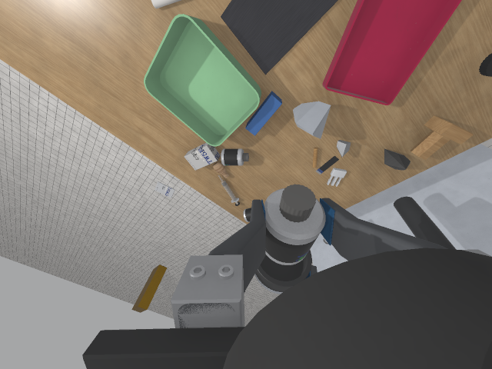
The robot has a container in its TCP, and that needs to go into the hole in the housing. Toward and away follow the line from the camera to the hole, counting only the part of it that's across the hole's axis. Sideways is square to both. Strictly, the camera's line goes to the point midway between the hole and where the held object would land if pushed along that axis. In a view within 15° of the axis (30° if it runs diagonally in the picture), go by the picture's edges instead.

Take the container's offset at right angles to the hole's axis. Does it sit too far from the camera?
No.
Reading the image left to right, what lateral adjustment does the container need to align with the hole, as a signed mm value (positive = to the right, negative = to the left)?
+2 mm
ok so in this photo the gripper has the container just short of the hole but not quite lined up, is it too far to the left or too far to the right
too far to the left
